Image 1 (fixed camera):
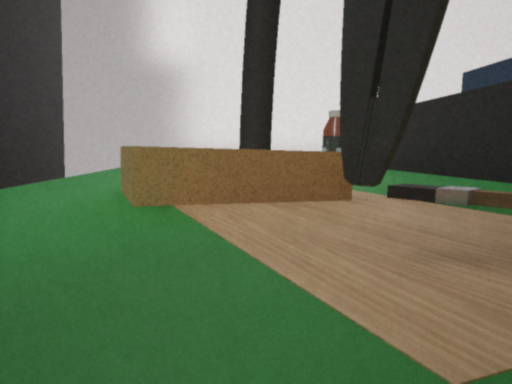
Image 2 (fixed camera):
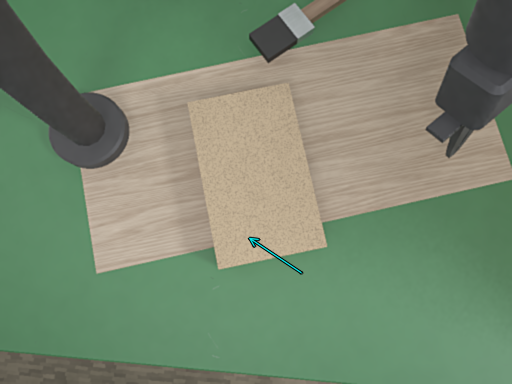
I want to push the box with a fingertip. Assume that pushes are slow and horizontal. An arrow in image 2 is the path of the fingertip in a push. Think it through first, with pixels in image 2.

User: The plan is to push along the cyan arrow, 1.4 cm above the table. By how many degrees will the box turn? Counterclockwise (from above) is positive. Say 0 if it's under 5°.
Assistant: Center of mass: [255, 176]
Path: [301, 272] to [249, 238]
Looking along the push, its line passes 6.1 cm left of the center of mass.
Pushing on the left turns it clockwise.
Answer: -15
